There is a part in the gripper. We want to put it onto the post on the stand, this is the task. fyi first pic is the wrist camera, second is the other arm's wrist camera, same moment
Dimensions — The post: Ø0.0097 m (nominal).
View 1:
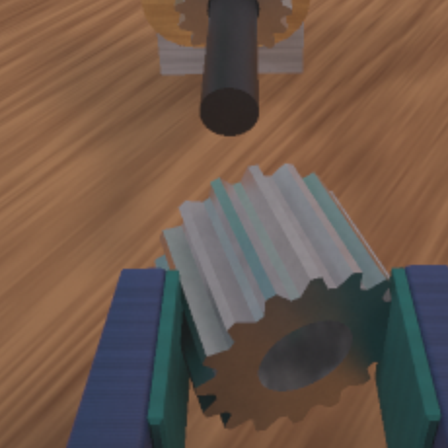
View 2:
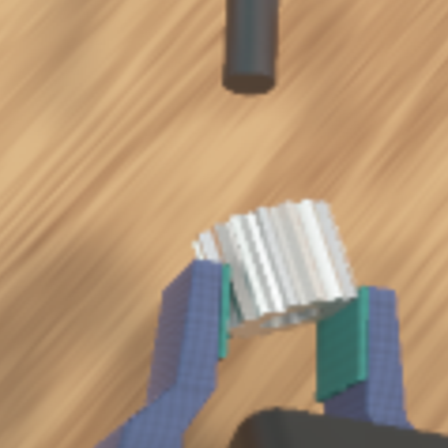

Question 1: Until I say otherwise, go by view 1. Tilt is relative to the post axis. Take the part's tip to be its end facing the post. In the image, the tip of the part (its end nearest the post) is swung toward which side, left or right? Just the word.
left
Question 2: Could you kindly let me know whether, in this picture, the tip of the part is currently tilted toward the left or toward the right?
The tip is tilted toward the left.
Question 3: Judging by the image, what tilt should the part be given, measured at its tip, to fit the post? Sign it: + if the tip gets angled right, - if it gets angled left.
20.0°
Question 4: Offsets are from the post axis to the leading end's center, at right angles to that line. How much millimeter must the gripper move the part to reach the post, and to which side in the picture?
3.1 mm to the left
